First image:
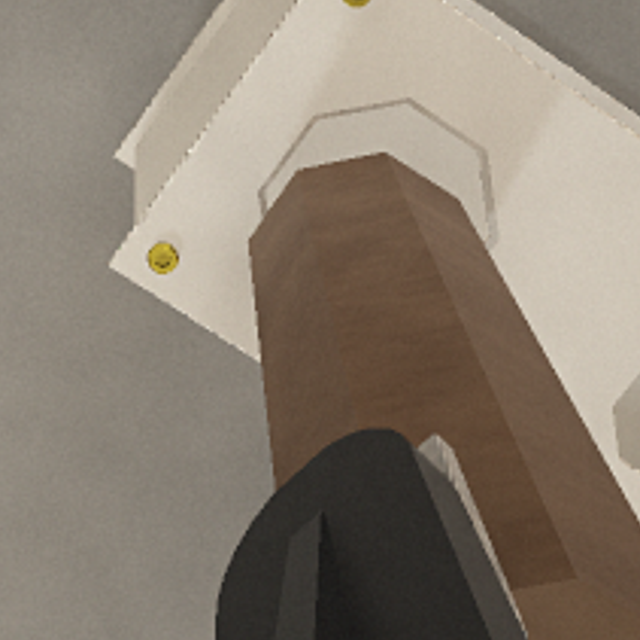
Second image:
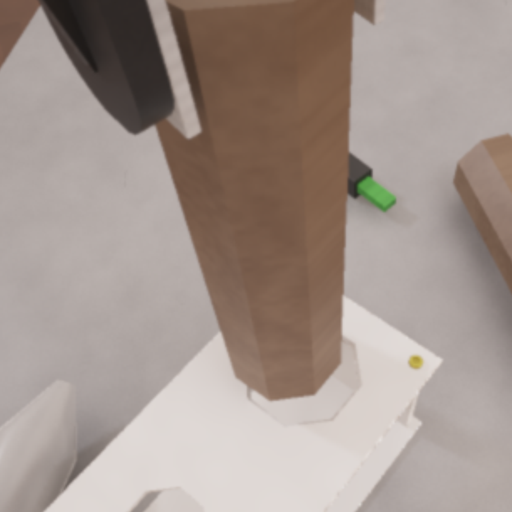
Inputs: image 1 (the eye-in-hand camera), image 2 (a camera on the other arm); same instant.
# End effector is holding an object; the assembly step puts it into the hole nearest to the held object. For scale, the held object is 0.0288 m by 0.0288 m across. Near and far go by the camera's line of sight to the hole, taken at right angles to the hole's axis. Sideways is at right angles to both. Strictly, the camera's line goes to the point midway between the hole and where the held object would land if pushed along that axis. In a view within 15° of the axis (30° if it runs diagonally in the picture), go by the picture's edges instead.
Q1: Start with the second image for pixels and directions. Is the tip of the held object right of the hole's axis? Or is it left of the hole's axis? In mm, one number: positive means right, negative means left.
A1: -4

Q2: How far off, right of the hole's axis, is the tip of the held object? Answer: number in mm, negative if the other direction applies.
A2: -4

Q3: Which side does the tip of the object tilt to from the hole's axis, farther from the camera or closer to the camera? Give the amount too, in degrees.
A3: 1° closer

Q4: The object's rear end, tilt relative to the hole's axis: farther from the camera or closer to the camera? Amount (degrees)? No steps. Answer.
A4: 1° farther

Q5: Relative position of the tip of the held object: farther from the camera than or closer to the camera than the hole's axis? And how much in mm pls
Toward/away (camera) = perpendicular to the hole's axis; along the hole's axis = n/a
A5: 4 mm farther

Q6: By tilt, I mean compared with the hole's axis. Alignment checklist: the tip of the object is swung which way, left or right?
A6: left

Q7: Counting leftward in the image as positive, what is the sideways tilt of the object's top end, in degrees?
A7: -2°

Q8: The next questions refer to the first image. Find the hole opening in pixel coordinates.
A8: [379, 216]

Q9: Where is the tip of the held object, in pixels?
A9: [360, 260]

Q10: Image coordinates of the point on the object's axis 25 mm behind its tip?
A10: [384, 334]

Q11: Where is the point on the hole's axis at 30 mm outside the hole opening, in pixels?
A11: [418, 303]

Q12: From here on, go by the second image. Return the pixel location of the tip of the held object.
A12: [286, 351]

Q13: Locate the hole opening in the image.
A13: [302, 370]

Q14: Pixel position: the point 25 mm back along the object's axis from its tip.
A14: [279, 299]

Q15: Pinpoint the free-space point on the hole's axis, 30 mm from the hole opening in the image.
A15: [294, 315]

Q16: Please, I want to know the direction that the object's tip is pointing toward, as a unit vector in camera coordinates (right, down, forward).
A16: [-0.02, 0.45, 0.89]

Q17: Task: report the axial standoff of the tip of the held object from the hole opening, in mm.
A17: 5

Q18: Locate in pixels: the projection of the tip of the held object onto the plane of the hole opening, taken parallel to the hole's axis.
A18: [287, 360]

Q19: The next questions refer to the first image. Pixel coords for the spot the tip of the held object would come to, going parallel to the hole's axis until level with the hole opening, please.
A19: [355, 246]
